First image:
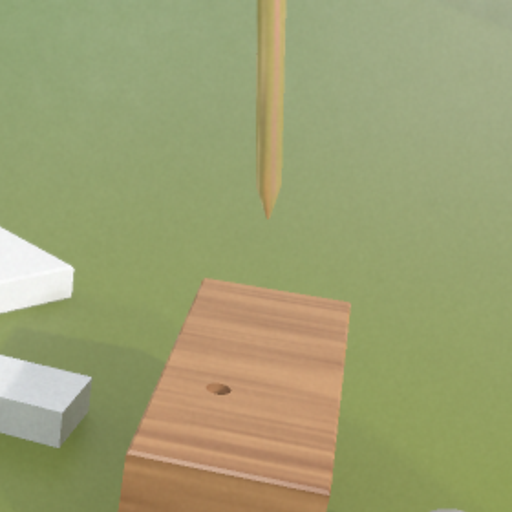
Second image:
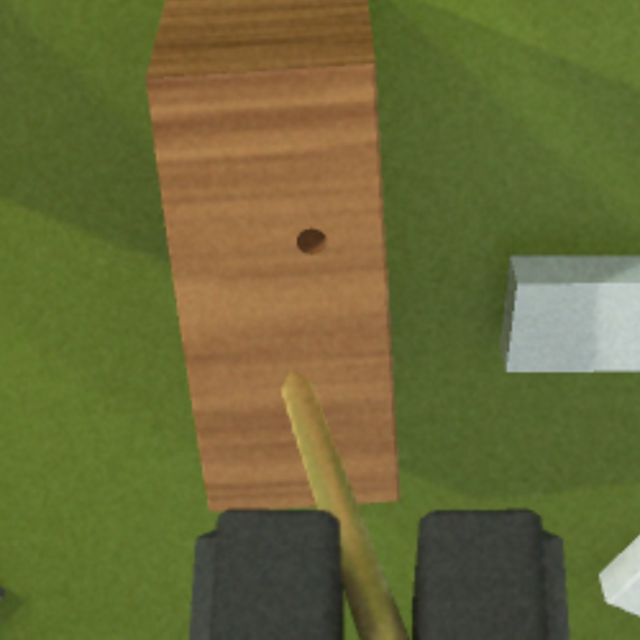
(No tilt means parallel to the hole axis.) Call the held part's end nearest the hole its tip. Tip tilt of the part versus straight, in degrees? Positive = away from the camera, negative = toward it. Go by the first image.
+14°

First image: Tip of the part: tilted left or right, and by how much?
Right by 9°

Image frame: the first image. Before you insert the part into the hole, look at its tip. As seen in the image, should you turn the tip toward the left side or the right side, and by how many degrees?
The left side, 9 degrees

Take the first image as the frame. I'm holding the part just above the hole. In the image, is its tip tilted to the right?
Yes

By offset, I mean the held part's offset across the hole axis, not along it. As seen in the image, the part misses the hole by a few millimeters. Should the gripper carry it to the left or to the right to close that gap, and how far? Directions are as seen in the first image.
To the left, 2 mm

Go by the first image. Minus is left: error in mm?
2 mm

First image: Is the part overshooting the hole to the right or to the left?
right
